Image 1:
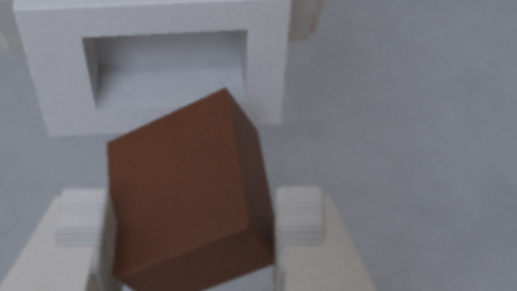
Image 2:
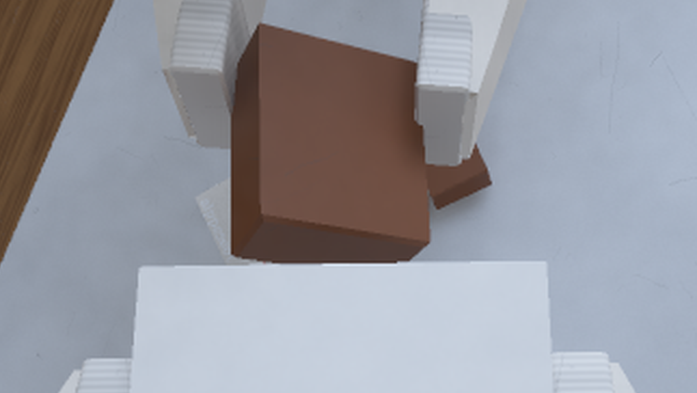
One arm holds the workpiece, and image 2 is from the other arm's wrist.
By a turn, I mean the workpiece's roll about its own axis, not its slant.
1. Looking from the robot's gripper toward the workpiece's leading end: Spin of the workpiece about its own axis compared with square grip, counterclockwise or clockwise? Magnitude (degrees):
26 degrees counterclockwise

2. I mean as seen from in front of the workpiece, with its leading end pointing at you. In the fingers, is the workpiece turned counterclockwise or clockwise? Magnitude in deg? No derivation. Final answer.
26 degrees clockwise

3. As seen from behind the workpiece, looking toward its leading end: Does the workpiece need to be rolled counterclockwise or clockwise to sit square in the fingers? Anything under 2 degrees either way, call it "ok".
Clockwise
